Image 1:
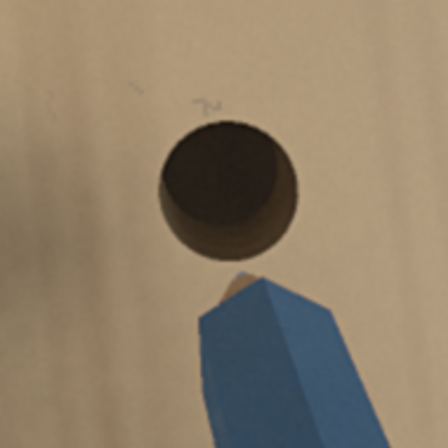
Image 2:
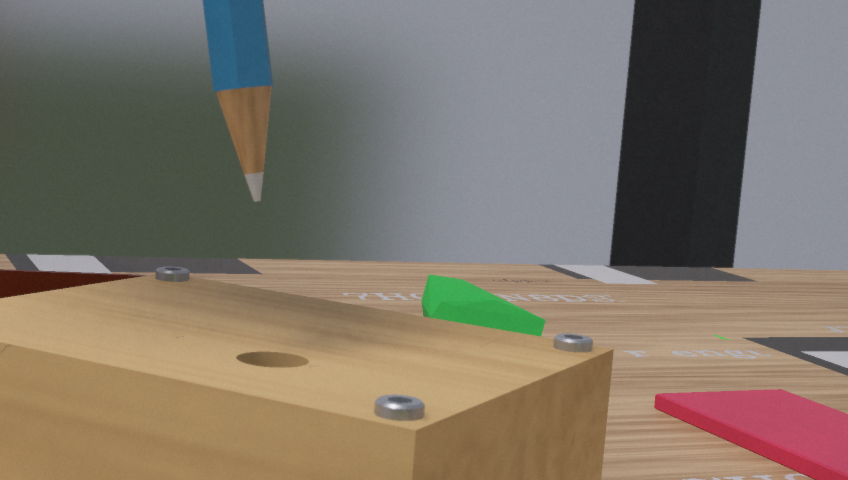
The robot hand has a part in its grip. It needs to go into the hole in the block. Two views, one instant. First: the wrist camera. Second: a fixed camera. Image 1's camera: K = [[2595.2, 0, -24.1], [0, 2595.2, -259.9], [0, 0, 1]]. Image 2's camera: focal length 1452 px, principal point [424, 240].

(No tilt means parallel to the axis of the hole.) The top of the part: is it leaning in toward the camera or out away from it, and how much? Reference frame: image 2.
Out away from the camera, 4 degrees
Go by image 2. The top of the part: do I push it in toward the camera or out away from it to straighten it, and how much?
In toward the camera, 4 degrees
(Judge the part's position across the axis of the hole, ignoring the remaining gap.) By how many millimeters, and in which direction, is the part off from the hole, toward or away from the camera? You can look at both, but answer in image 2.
3 mm away from the camera
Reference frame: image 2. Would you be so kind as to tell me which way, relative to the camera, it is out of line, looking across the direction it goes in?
Away from the camera
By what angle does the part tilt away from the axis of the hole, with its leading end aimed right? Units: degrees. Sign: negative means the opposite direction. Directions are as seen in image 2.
10
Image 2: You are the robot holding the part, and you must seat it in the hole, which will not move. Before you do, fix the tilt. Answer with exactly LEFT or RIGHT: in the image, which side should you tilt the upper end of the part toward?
RIGHT
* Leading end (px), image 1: [242, 278]
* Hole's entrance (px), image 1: [228, 191]
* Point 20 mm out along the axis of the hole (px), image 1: [234, 206]
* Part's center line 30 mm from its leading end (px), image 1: [288, 417]
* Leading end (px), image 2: [257, 201]
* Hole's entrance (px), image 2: [272, 359]
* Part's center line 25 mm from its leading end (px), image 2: [237, 37]
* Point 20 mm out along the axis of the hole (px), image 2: [281, 230]
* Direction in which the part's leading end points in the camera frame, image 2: [0.11, 0.99, 0.08]
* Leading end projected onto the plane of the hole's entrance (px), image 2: [247, 354]
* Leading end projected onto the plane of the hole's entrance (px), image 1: [234, 251]
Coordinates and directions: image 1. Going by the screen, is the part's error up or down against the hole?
The error is down on the screen.
